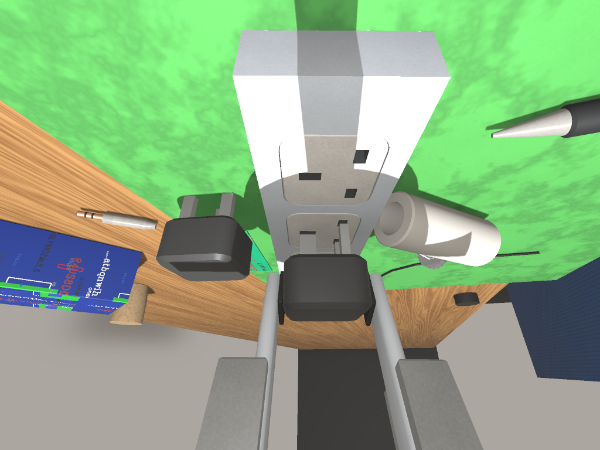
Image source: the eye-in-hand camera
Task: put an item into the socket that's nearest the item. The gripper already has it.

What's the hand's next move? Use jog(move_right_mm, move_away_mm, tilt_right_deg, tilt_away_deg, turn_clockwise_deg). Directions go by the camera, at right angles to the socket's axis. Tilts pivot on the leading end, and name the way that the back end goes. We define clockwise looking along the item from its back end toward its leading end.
jog(-0.1, 1.5, -1, 0, 0)
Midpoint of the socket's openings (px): (321, 232)
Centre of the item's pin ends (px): (322, 235)
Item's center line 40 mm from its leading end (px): (325, 315)
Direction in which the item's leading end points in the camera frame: [0.00, -0.89, 0.46]
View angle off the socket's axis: 64 degrees
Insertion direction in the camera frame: [0.01, -0.88, 0.47]
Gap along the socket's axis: 2.1 mm
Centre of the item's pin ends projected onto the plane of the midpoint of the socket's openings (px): (322, 231)
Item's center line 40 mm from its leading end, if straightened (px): (324, 314)
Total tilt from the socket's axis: 1 degree
